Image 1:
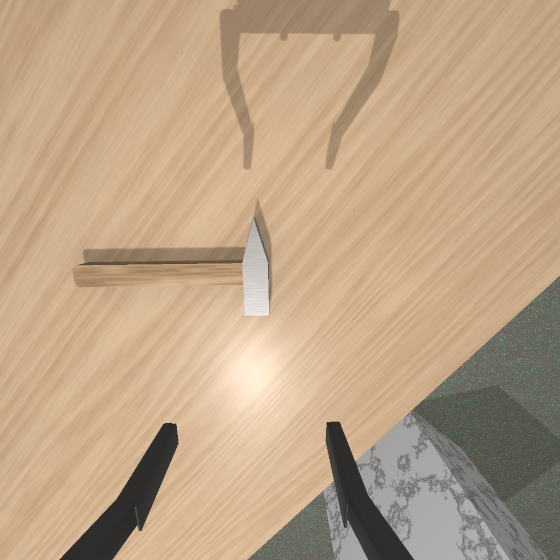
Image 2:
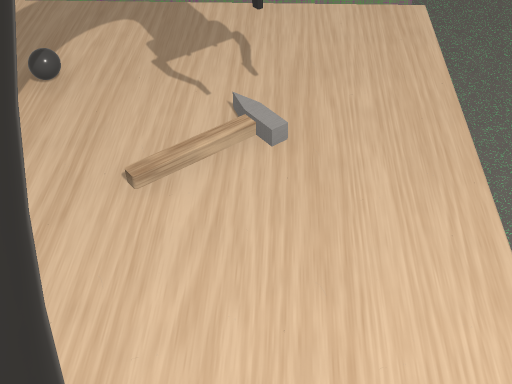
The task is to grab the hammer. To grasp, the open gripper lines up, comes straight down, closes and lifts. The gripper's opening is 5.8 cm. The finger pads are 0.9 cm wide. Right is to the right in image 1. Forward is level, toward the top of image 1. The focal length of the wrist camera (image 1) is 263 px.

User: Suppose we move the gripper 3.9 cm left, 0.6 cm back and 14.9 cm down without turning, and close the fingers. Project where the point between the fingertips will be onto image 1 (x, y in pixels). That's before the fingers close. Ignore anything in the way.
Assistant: (225, 310)

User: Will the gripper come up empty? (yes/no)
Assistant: yes
